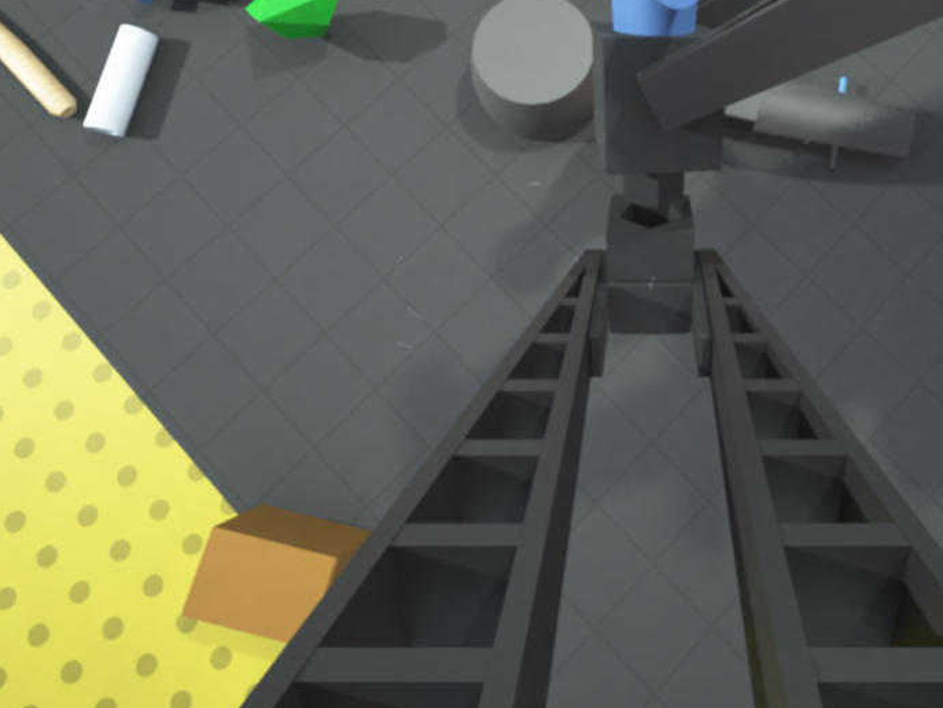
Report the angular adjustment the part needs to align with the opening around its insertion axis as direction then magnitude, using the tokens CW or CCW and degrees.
CW 9.0
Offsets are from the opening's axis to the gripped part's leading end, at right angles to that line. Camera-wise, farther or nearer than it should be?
Nearer
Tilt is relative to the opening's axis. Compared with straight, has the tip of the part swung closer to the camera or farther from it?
closer
